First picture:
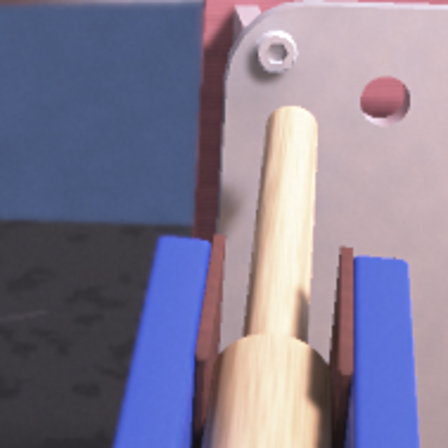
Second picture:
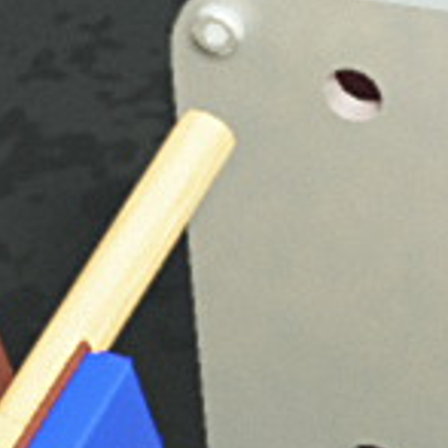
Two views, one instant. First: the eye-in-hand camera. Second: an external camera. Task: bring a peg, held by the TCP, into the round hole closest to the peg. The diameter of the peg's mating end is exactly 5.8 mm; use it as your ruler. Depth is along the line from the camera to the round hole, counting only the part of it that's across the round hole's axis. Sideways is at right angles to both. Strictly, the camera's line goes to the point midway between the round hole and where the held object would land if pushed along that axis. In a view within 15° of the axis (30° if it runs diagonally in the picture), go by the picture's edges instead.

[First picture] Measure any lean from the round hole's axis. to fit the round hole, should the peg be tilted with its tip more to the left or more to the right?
left
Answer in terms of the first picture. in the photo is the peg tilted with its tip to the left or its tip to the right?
right
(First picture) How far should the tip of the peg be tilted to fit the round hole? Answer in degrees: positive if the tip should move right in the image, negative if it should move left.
-16°
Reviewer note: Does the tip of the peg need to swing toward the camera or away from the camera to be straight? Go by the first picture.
The tip needs to swing 10° away from the camera.
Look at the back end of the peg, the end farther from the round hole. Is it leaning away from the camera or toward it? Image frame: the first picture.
Away
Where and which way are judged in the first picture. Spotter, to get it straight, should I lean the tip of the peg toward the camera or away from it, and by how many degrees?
Away from the camera, 10°
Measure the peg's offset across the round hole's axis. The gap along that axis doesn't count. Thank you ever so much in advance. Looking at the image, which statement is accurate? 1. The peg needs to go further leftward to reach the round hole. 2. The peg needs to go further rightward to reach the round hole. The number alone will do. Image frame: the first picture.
2
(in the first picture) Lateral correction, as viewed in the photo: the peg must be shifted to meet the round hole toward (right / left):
Right
